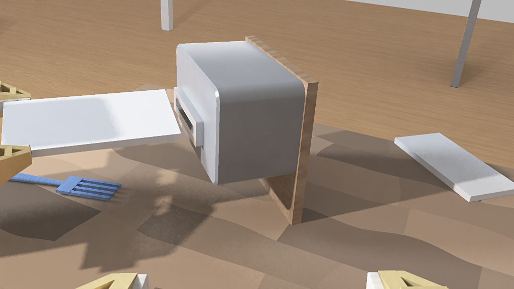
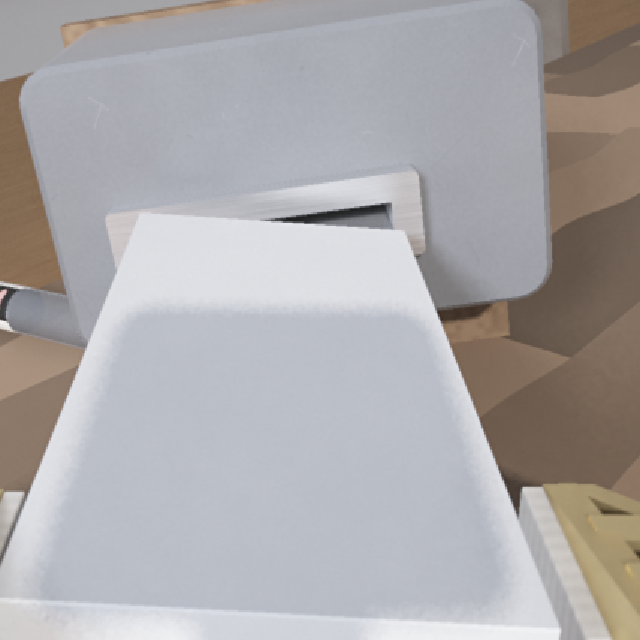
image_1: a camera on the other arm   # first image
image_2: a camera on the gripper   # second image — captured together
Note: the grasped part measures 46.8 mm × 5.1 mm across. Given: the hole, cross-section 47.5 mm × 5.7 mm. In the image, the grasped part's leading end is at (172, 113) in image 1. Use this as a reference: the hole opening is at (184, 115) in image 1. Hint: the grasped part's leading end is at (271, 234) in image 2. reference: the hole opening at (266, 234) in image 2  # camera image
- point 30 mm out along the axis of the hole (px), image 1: (135, 119)
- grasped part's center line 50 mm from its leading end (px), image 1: (87, 121)
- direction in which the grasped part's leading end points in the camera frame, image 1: [0.93, -0.12, 0.35]
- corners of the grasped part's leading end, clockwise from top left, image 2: (140, 212), (403, 230), (400, 256), (139, 239)
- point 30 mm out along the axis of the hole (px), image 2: (265, 302)
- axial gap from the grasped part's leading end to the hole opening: 7.5 mm
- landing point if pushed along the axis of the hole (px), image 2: (271, 220)
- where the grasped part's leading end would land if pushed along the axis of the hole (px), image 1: (184, 112)

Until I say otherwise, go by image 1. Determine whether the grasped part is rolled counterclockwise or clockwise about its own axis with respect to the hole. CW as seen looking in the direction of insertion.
clockwise

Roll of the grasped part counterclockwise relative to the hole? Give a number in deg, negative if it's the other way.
-13

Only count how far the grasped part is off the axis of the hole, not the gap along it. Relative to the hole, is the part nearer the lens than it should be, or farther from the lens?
Nearer

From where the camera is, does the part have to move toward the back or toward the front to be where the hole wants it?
back

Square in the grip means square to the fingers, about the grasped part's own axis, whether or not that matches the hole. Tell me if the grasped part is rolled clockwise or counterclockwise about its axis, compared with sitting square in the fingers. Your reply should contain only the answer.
clockwise
